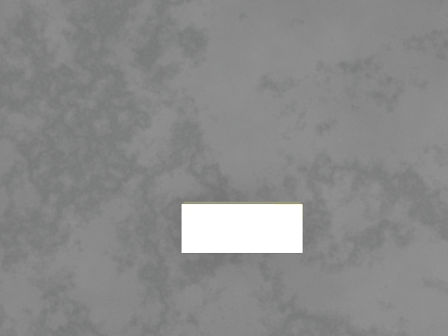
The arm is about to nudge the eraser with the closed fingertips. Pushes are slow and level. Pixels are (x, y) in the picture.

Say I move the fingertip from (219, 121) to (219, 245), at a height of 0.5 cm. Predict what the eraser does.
It slides, and turns counterclockwise by about 30° (seen from above).
